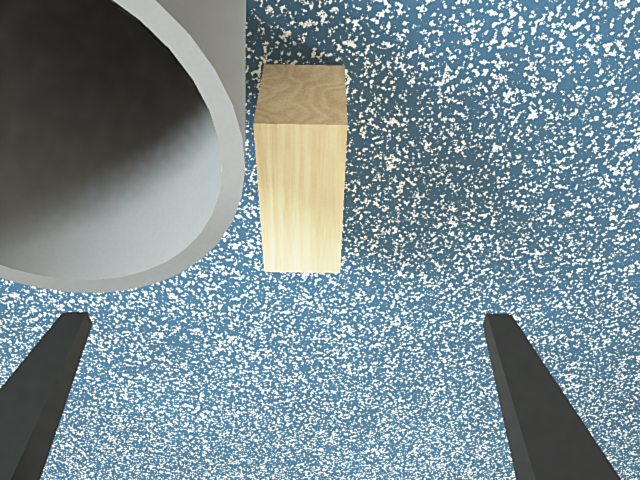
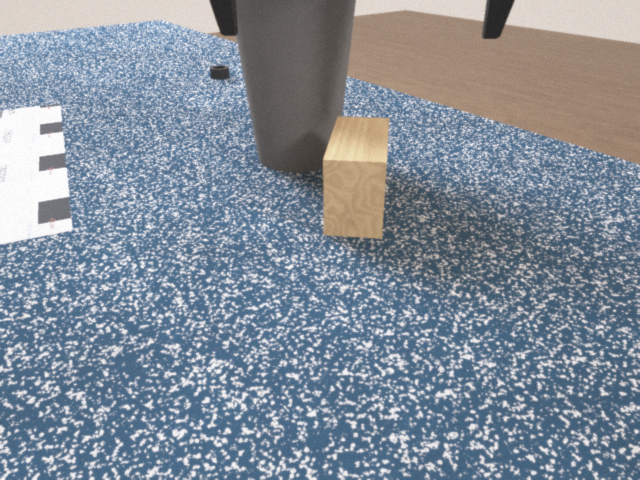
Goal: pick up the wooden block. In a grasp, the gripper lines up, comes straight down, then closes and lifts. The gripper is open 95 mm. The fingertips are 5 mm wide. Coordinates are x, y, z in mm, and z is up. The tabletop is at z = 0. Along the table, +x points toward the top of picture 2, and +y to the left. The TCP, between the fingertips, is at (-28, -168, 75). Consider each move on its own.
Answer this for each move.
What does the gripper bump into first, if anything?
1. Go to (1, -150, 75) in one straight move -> Nothing
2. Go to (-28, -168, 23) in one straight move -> Nothing
